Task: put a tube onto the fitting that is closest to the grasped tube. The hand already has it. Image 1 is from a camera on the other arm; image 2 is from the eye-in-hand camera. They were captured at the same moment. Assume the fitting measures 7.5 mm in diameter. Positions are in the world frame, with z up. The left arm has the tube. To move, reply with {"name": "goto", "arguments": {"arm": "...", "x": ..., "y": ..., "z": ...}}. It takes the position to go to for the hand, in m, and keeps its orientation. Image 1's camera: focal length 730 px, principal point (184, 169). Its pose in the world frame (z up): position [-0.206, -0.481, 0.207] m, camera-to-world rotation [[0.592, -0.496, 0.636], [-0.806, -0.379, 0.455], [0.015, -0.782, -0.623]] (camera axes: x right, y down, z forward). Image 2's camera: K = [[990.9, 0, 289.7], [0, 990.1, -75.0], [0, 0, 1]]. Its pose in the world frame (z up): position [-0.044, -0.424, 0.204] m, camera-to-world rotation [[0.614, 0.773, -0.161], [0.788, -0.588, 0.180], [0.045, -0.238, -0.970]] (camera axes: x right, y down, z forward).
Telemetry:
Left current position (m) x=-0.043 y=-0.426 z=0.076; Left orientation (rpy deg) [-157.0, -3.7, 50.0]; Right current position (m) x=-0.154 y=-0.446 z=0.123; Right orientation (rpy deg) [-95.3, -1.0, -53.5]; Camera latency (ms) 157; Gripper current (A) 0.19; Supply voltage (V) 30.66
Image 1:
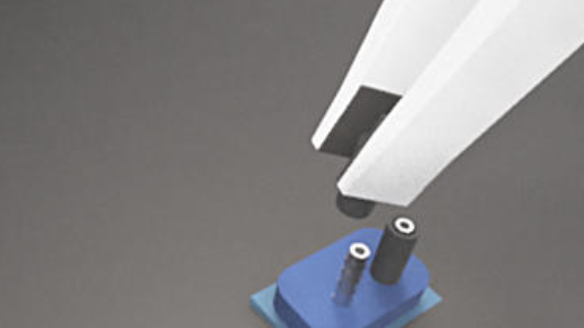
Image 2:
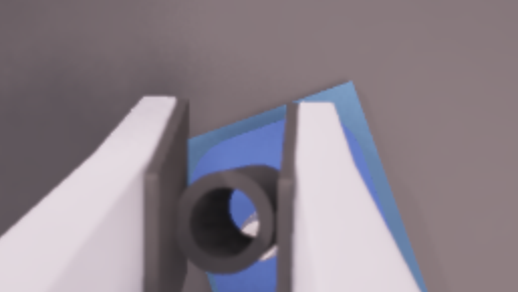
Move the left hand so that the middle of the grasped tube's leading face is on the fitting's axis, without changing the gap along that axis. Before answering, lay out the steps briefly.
Now at x=-0.043 y=-0.426 z=0.076
Move by x=0.004 y=-0.005 z=0.000
x: -0.043 + 0.004 = -0.039
y: -0.426 - 0.005 = -0.431
z: 0.076 + 0.000 = 0.076
=> {"name": "goto", "arguments": {"arm": "left", "x": -0.039, "y": -0.431, "z": 0.076}}
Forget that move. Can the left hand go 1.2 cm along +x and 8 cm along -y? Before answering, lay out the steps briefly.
Now at x=-0.043 y=-0.426 z=0.076
Move by x=0.012 y=-0.080 z=0.000
x: -0.043 + 0.012 = -0.031
y: -0.426 - 0.080 = -0.506
z: 0.076 + 0.000 = 0.076
=> {"name": "goto", "arguments": {"arm": "left", "x": -0.031, "y": -0.506, "z": 0.076}}
